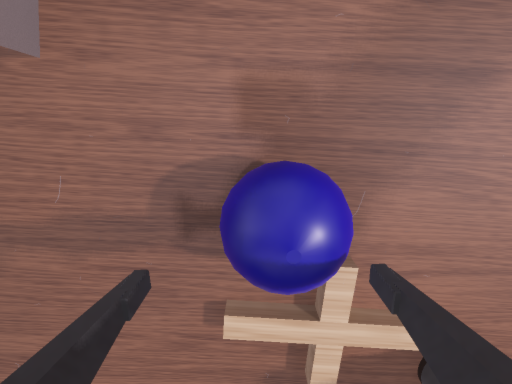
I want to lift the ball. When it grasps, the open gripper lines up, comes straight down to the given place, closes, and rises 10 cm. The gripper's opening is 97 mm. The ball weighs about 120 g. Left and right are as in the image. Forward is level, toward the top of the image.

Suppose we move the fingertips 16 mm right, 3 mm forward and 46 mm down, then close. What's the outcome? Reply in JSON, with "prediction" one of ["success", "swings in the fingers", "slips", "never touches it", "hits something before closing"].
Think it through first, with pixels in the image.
Open fingertips: (205, 231) and (363, 227)
Their height above the table: 24 mm
Way in: clear.
The fingers overlap it by 47 mm from their tips.
Width at the pads: 71 mm
Once gripped, the pads press on it about 10° from head-on.
Weight: about 120 g
Center of mass: (284, 225), 8 mm horizontally from the middle of where it's gripped
The pads can hold that.
Answer: {"prediction": "success"}

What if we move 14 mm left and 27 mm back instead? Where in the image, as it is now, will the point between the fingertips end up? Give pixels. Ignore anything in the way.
(229, 326)

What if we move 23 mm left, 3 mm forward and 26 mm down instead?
(216, 244)
